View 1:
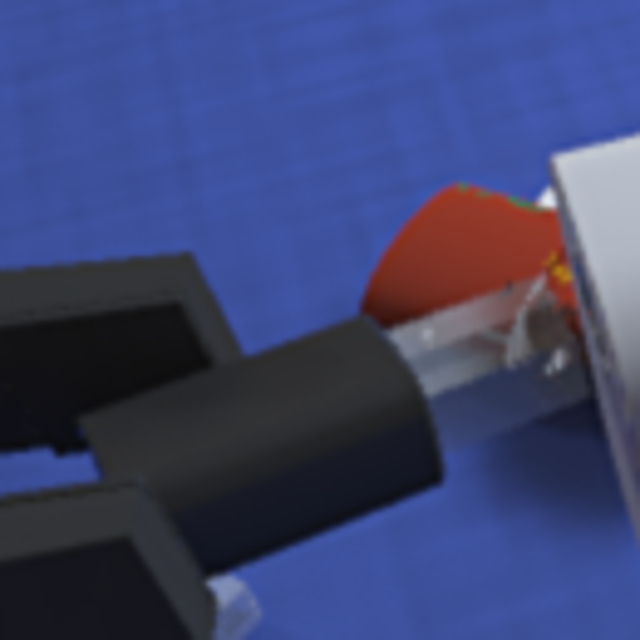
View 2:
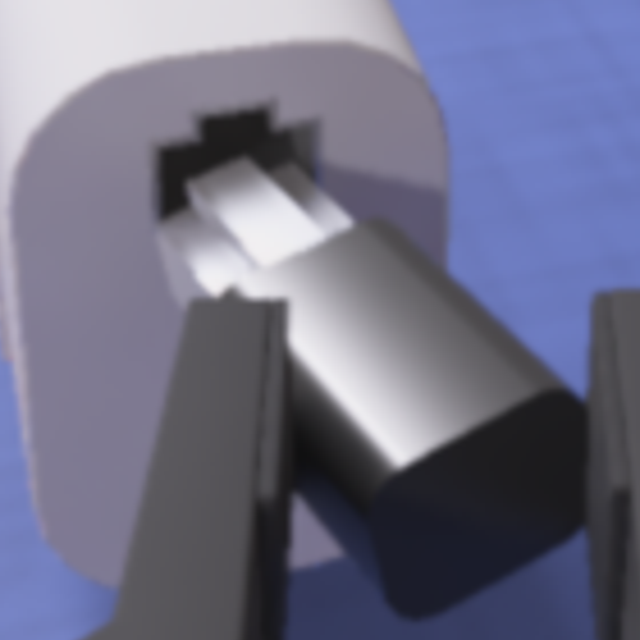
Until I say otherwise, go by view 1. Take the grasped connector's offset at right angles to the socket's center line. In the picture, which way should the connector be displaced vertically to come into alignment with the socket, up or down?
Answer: Up

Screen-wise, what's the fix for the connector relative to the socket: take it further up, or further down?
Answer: Take it further up on the screen.

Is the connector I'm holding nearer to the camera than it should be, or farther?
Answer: It's farther than it should be.

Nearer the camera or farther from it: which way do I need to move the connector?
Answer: Nearer the camera.

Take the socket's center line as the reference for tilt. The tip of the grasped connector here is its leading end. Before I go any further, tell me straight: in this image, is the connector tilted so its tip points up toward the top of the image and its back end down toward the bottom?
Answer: Yes

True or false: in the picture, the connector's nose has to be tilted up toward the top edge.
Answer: False

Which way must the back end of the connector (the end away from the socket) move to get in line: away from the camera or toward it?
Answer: Away from the camera
